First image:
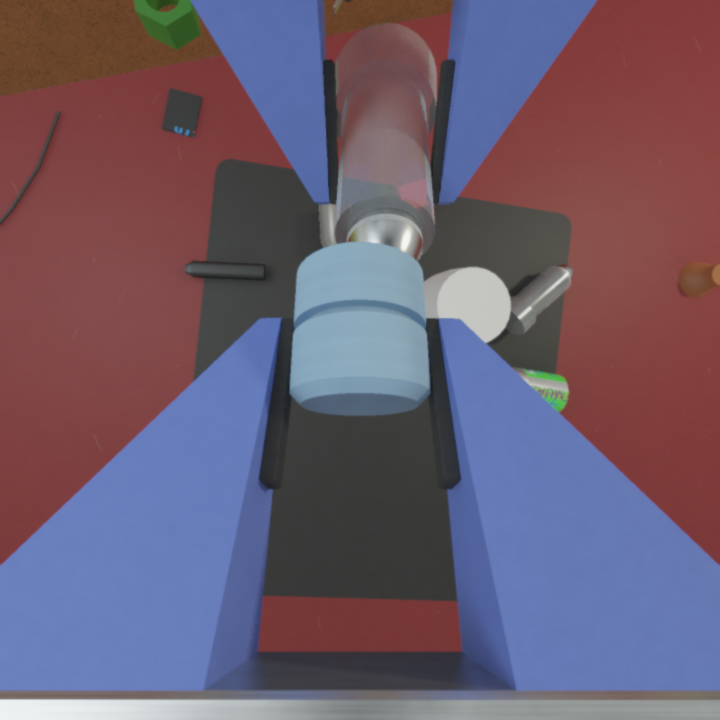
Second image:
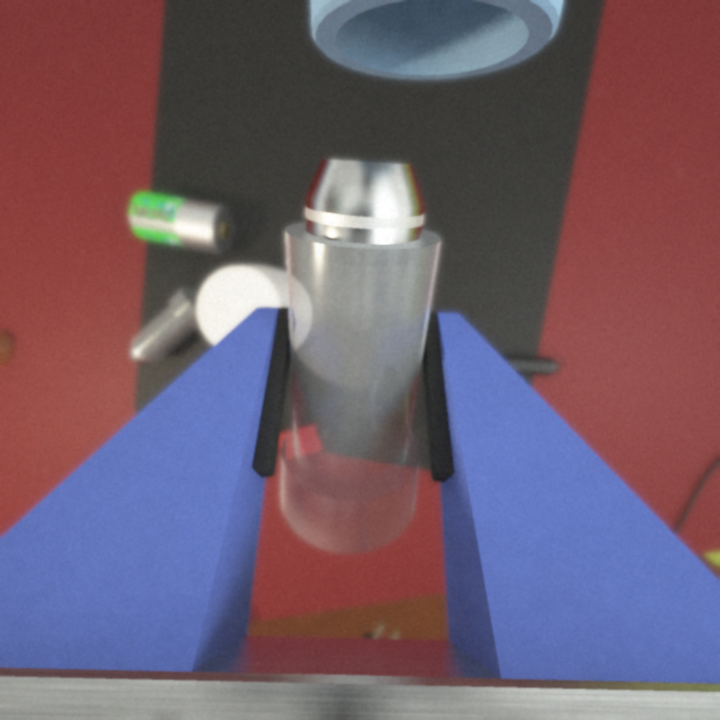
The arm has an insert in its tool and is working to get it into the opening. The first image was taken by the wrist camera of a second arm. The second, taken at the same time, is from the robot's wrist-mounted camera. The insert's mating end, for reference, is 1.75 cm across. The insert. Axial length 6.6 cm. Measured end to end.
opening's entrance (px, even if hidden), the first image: (359, 279)
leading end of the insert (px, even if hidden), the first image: (384, 268)
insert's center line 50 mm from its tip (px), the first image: (384, 123)
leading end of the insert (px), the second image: (367, 161)
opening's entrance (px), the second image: (428, 45)
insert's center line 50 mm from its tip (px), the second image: (351, 435)
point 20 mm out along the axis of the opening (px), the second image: (410, 252)
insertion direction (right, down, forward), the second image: [0.03, -0.91, -0.41]
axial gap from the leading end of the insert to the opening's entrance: 9 mm
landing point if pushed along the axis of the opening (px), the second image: (370, 78)
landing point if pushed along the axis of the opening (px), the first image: (385, 306)
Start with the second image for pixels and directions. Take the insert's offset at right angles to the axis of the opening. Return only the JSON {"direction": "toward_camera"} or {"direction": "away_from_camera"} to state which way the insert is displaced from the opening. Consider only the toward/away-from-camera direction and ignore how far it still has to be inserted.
{"direction": "away_from_camera"}
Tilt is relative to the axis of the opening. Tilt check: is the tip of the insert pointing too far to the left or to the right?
right
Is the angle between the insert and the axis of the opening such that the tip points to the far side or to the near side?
near side
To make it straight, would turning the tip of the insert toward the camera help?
No
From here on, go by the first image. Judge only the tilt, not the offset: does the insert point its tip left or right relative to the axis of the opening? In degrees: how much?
left, 1°
